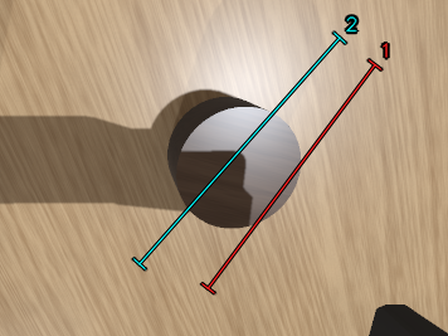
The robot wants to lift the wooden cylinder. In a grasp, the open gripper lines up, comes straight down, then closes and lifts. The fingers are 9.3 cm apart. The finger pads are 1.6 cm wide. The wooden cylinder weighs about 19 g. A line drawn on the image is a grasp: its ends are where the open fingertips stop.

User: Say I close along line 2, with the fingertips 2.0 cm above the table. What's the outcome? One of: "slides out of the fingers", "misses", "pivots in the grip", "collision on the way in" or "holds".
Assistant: holds
